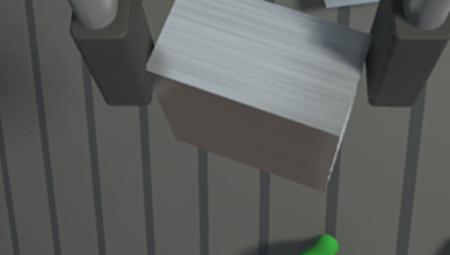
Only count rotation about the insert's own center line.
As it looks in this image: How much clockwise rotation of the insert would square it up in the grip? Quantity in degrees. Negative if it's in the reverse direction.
-20
